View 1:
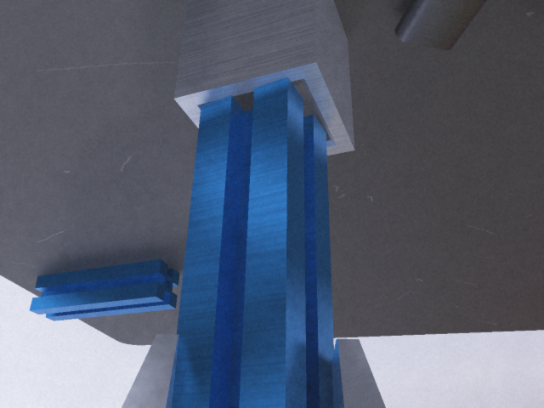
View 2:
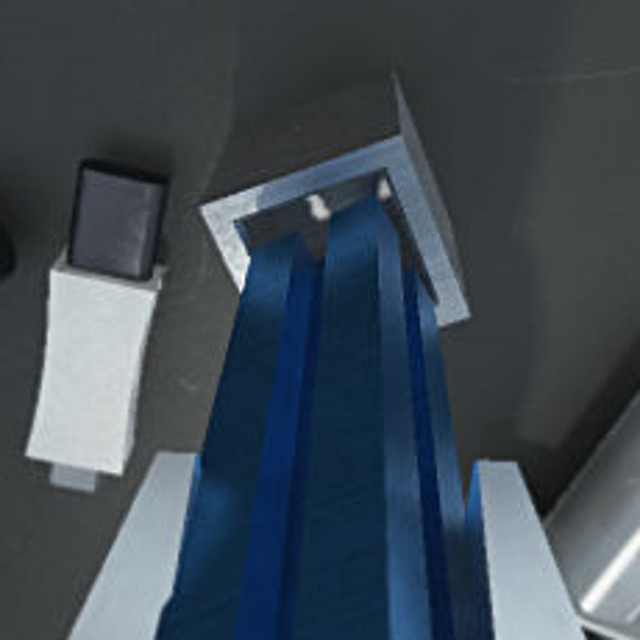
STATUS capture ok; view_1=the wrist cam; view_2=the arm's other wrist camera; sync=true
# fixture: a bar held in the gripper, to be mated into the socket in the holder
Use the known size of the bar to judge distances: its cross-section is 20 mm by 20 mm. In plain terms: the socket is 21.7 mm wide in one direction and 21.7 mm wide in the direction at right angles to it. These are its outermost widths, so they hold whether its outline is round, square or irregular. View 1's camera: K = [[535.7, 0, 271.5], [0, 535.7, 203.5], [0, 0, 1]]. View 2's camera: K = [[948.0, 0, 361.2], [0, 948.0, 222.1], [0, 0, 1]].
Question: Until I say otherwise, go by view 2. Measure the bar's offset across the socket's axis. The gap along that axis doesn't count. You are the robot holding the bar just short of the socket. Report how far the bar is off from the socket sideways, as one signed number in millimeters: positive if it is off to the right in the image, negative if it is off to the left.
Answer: +1 mm
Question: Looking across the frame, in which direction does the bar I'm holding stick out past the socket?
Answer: To the right.
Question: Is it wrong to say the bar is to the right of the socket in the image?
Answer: No
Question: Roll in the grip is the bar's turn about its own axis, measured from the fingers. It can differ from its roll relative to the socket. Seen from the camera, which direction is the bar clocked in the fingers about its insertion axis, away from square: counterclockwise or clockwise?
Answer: counterclockwise
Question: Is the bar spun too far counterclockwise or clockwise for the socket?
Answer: Counterclockwise
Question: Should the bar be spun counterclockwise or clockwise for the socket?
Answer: Clockwise
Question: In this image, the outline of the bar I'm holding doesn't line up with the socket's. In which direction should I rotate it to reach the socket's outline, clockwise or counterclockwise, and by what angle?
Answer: Clockwise, 6°.
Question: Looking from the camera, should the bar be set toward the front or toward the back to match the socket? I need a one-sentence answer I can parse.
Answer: It should be set toward the front.
